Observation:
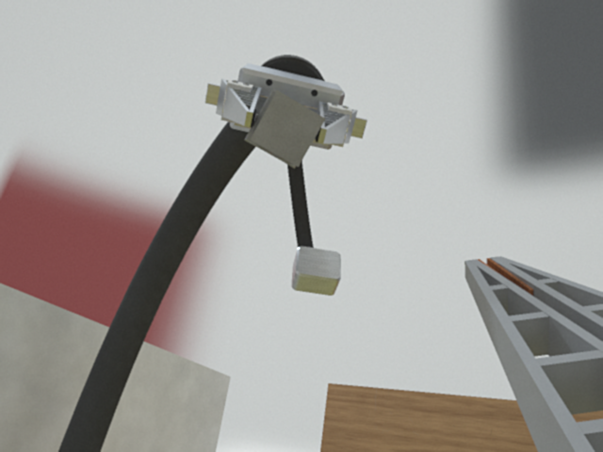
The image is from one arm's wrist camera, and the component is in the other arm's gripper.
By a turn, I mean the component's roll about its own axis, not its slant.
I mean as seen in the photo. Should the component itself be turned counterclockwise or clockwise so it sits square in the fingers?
Counterclockwise
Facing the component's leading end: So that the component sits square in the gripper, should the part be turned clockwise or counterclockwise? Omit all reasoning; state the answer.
Counterclockwise
